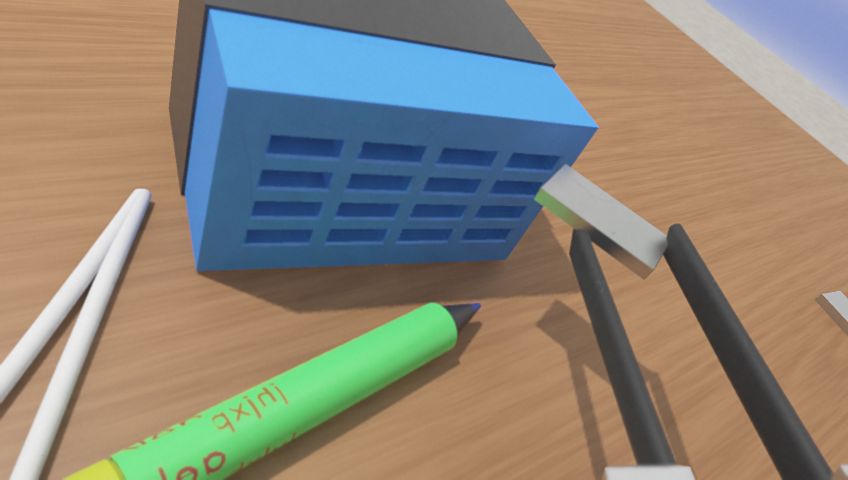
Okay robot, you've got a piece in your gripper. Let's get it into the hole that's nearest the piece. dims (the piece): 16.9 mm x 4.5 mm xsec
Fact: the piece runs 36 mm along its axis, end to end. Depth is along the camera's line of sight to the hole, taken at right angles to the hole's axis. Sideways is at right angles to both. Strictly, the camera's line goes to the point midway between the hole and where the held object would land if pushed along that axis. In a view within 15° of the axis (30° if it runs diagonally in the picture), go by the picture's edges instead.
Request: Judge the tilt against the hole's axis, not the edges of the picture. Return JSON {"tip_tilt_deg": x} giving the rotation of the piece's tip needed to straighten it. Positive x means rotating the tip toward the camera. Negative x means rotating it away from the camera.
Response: {"tip_tilt_deg": -27.8}
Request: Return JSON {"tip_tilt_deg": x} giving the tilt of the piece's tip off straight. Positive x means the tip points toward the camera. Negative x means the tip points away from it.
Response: {"tip_tilt_deg": 27.8}
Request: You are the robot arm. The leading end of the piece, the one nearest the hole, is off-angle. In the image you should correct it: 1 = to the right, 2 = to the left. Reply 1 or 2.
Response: 1
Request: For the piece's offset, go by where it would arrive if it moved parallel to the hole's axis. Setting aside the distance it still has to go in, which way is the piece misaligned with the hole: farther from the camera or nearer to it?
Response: Nearer
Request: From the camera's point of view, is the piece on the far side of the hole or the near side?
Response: The near side
